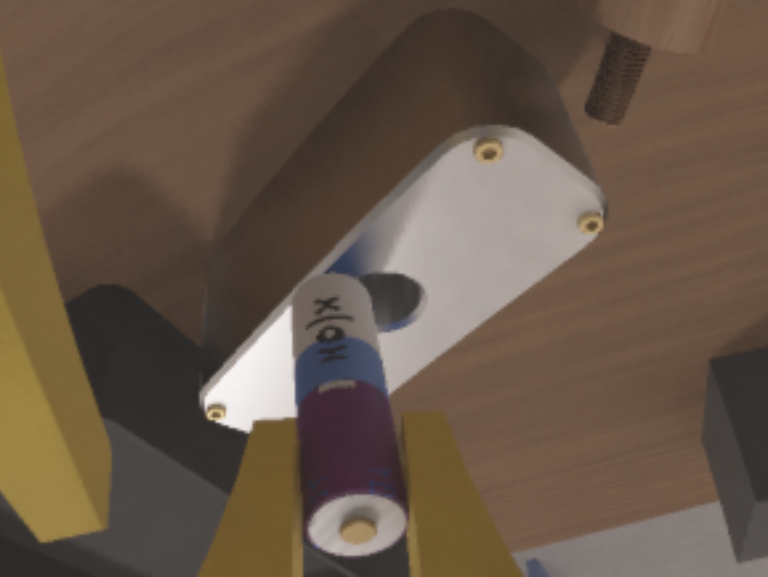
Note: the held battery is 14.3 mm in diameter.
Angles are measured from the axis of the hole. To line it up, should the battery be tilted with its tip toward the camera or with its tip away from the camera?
Tilt it 13° with its tip toward the camera.
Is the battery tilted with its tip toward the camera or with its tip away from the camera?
It's tilted 13° with its tip away from the camera.
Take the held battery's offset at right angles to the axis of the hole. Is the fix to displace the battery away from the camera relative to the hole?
Yes
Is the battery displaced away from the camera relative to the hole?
No
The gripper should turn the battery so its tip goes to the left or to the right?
So the tip goes to the right.
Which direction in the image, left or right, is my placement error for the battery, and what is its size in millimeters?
Left, 9.0 mm
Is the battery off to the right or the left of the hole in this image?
The left
